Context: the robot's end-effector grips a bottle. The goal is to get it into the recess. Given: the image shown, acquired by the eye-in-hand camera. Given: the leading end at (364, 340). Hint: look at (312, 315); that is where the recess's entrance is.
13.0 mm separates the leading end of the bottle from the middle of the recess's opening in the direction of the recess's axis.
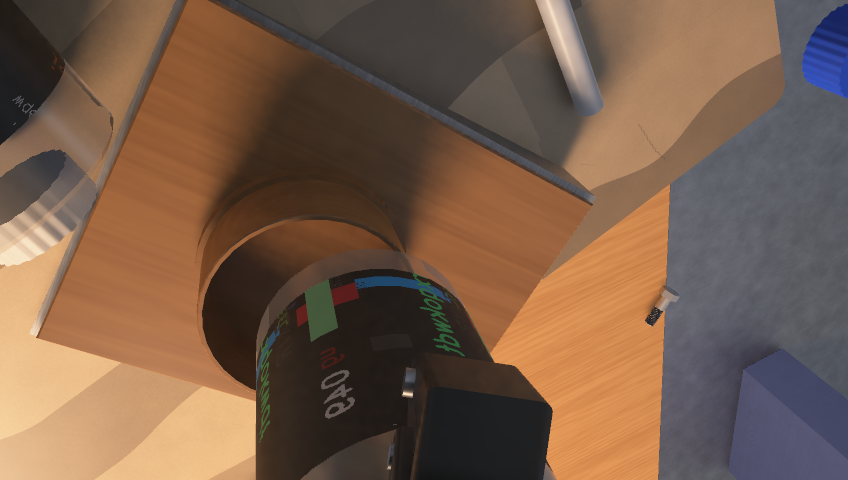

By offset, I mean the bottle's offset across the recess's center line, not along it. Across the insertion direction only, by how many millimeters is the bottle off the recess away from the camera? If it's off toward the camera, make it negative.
+5.0 mm
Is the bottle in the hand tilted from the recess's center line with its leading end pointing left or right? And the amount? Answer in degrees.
1 degree right
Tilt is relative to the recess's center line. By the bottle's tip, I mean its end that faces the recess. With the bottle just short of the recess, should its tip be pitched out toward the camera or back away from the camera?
Out toward the camera
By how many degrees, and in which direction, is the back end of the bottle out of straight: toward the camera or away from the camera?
2°, toward the camera
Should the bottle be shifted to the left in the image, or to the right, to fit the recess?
It should be shifted to the left.
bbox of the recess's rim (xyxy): [202, 220, 414, 399]
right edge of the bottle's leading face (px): (458, 318)
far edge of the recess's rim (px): (332, 395)
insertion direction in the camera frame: [-0.24, -0.45, 0.86]
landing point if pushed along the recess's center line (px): (357, 317)
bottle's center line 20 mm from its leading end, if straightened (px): (375, 380)
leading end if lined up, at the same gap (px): (316, 338)
